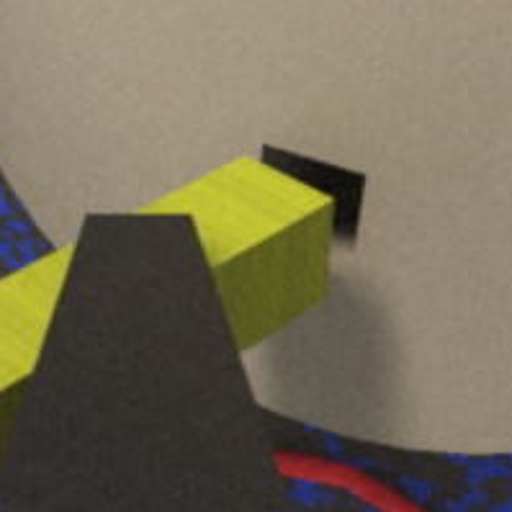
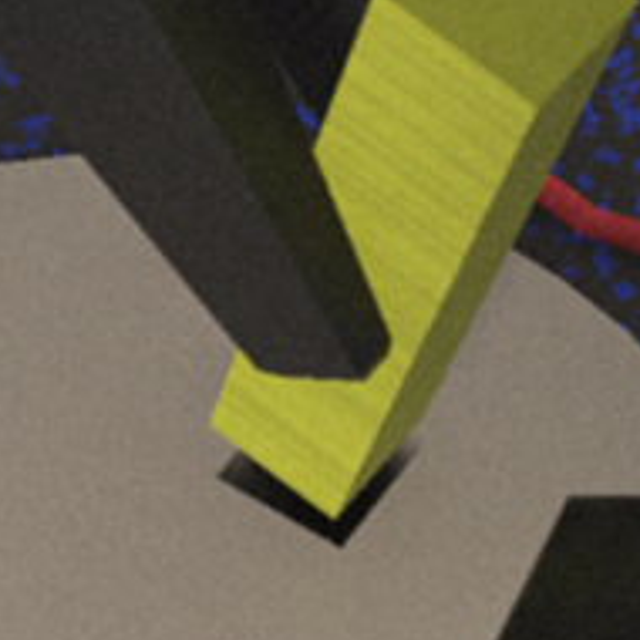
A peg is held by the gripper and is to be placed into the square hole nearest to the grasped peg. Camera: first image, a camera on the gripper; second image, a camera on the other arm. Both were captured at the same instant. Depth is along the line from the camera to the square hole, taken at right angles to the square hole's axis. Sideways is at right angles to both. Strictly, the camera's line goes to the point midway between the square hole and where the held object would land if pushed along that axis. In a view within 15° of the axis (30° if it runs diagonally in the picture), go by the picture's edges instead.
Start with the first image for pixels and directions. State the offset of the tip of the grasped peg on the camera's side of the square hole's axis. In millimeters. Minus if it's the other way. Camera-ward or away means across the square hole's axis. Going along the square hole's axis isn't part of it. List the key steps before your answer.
The first image: tip at [285, 226], square hole at [305, 210]
The second image: tip at [317, 422], square hole at [323, 456]
Let g be the gap along the axis, d the offset away from the first image's camera, and s the offset downward in the first image
s ≈ 0.0 mm
In the first image it looks 3.4 mm out along the axis: 0.51 g + 0.86 d = 3.4
In the second image it looks 0.0 mm across the axis (right is positive): 0.99 d - 0.11 s = 0.0
Solving: g = 6.7 mm, d = 0.0 mm
=> 0.0
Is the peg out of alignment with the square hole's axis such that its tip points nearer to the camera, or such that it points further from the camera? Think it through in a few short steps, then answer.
If it were straight, the peg would be seen about 32° from end-on
It's seen about 49° from end-on
Its rear end leans 49 - 32 = 17° further from the camera, so its tip points nearer to the camera
=> nearer
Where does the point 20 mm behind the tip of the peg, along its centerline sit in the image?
[180, 286]
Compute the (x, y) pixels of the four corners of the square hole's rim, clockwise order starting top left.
[262, 143], [366, 174], [349, 279], [248, 244]
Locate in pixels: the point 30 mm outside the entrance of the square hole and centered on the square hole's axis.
[206, 288]
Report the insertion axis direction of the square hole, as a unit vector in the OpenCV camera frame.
[0.50, -0.18, 0.85]
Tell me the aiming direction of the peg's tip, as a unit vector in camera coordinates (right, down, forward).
[0.73, -0.27, 0.63]
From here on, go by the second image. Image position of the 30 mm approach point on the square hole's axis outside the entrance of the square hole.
[290, 288]
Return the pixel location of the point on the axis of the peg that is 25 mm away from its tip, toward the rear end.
[378, 287]
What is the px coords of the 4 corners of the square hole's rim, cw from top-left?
[306, 367], [430, 436], [341, 549], [215, 477]
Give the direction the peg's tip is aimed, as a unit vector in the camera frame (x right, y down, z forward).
[-0.34, 0.49, 0.81]
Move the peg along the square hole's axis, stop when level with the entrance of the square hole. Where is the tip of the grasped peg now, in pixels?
[323, 456]
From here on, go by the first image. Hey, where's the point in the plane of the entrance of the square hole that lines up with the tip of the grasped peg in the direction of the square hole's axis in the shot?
[305, 210]
